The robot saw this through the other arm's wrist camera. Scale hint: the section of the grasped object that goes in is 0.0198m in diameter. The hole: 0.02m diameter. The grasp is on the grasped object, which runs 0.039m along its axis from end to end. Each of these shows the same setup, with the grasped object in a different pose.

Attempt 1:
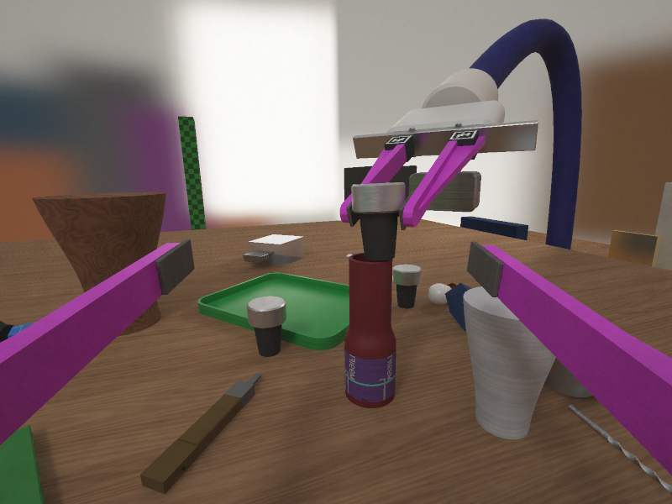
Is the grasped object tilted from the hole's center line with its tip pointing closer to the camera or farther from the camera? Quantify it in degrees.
closer, 1.4°
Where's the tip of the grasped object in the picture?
[379, 257]
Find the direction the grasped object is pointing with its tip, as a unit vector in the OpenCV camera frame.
[0.05, 0.98, 0.20]

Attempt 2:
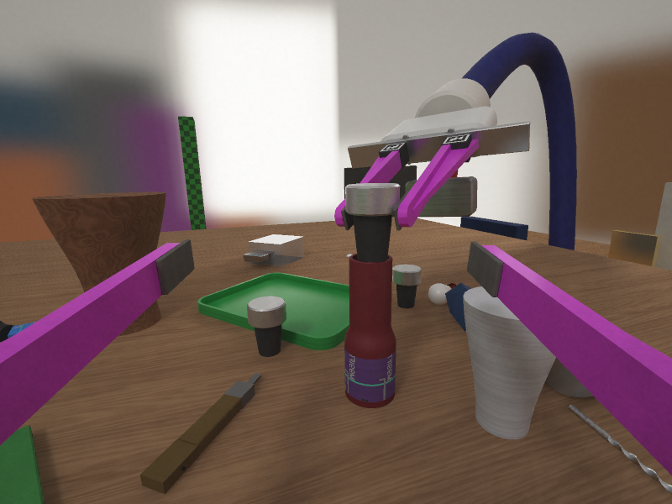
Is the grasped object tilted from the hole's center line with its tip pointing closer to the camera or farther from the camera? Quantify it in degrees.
farther, 1.6°
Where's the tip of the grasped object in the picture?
[372, 258]
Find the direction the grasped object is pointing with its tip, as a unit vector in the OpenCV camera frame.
[0.03, 0.97, 0.25]

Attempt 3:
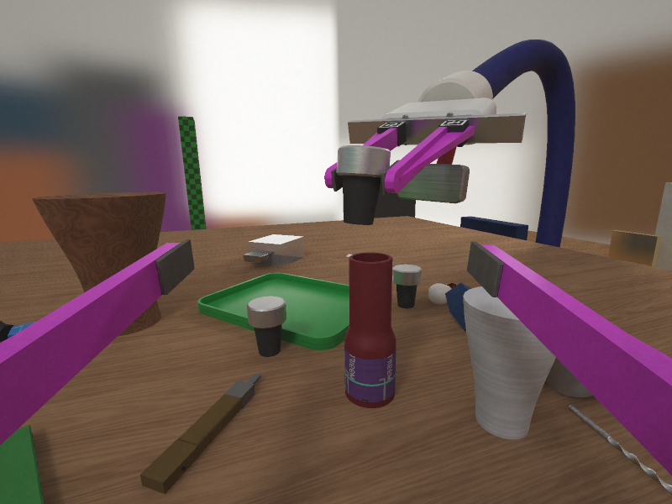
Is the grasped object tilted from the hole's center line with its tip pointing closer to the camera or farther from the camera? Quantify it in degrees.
closer, 2.6°
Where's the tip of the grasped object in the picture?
[358, 223]
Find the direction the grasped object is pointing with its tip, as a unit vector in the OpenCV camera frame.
[-0.07, 0.98, 0.19]

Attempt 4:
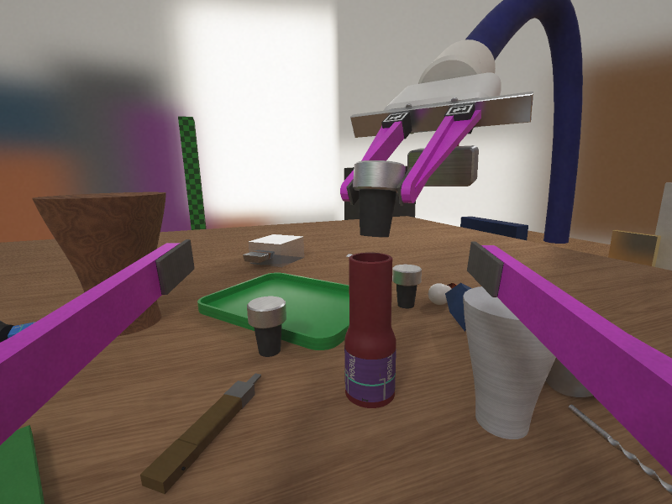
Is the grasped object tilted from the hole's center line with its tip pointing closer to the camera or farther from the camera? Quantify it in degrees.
closer, 6.9°
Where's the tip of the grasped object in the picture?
[374, 235]
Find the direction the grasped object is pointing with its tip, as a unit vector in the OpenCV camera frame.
[-0.06, 0.99, 0.12]

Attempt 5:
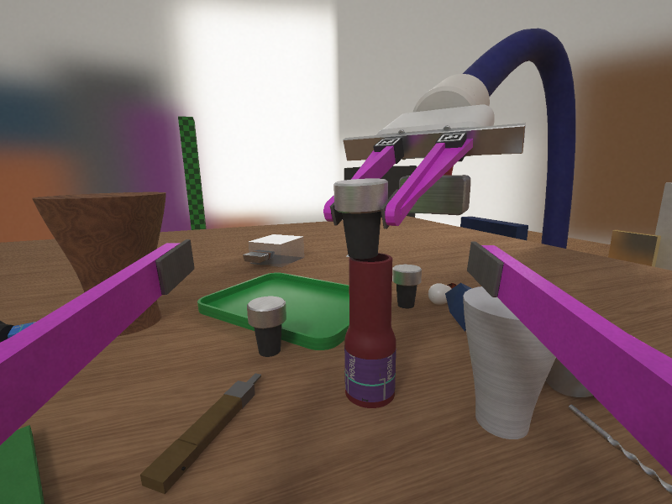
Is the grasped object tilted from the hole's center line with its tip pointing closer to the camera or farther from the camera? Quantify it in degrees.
farther, 4.0°
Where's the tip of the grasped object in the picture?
[362, 254]
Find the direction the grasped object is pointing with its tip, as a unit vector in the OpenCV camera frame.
[0.06, 0.96, 0.29]

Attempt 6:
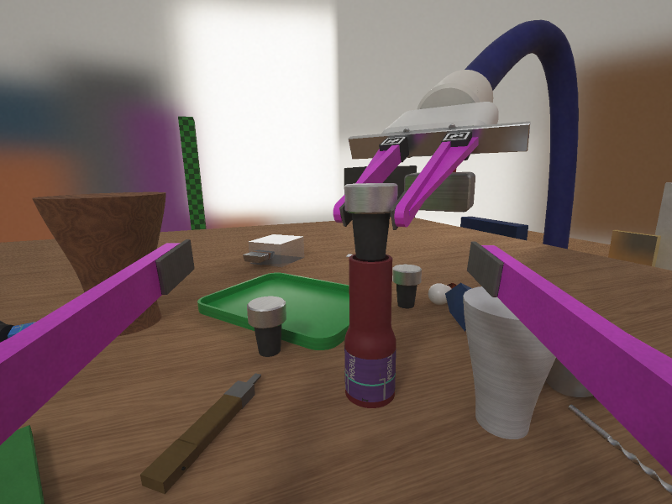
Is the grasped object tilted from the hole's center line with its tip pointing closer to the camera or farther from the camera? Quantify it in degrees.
0.0°
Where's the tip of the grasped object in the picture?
[370, 256]
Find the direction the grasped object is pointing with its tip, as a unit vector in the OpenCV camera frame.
[0.02, 0.97, 0.23]

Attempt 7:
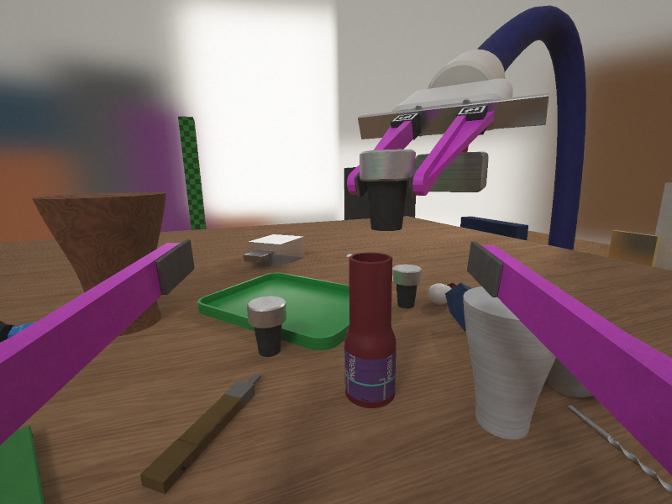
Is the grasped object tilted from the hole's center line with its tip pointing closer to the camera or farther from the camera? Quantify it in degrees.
closer, 0.1°
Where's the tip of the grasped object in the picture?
[386, 228]
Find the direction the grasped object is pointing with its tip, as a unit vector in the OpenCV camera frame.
[0.02, 0.97, 0.22]
